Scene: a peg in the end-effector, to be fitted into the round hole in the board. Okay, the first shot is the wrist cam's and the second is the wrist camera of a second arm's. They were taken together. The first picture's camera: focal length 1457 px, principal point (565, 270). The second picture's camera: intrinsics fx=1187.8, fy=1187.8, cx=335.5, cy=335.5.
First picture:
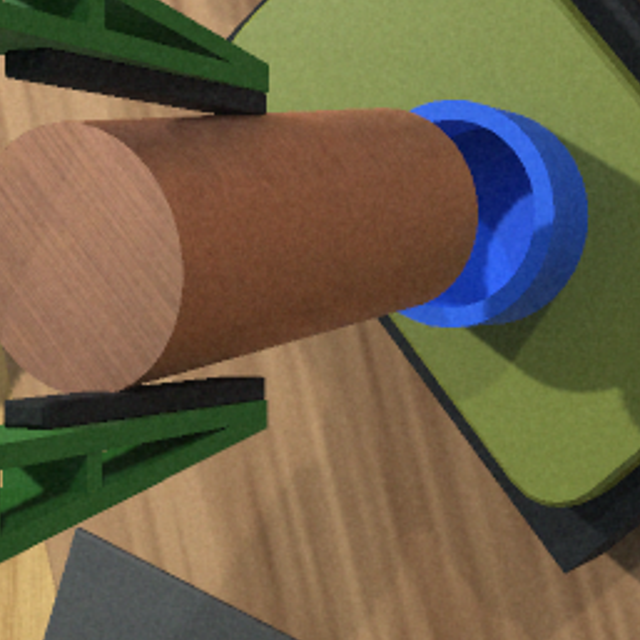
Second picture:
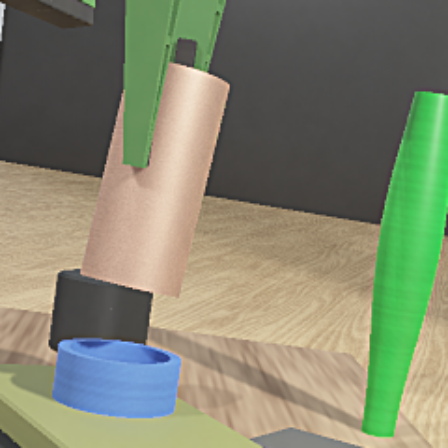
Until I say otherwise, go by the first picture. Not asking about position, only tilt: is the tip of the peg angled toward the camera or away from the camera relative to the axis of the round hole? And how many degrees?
toward, 3°

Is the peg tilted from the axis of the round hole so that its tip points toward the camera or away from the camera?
toward

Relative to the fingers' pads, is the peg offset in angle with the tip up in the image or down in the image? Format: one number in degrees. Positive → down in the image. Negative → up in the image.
-7

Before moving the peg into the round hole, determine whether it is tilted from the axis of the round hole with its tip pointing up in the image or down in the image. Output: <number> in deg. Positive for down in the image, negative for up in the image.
-8

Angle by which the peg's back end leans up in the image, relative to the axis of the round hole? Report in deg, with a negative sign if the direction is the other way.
-8
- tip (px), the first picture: (389, 209)
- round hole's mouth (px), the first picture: (448, 213)
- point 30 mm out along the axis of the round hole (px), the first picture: (335, 203)
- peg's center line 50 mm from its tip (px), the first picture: (107, 254)
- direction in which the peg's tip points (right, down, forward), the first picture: [0.42, -0.12, 0.90]
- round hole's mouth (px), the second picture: (120, 352)
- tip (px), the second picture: (129, 285)
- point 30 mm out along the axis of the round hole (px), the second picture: (136, 234)
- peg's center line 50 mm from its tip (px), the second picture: (176, 90)
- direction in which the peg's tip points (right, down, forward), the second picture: [-0.24, 0.97, 0.03]
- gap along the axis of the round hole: 17.0 mm
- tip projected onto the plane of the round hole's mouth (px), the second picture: (120, 351)
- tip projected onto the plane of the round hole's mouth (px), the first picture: (449, 214)
